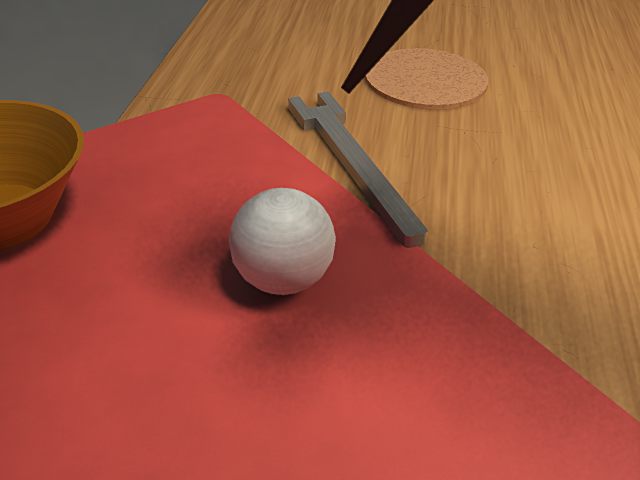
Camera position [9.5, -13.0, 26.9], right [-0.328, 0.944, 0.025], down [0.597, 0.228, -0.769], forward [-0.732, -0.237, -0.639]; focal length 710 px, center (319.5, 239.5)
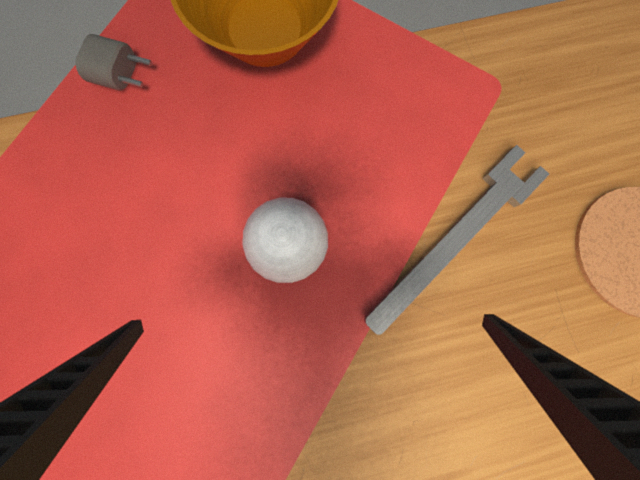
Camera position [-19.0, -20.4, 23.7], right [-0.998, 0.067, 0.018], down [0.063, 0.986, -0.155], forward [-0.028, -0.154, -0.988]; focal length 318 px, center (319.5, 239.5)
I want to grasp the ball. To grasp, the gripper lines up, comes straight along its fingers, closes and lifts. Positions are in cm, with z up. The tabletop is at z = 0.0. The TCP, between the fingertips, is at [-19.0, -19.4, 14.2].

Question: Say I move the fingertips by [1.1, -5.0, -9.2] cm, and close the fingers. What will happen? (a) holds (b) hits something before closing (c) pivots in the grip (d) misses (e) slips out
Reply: e

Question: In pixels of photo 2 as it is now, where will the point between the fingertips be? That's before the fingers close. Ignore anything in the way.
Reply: [291, 223]

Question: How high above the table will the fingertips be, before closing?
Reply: 5.0 cm
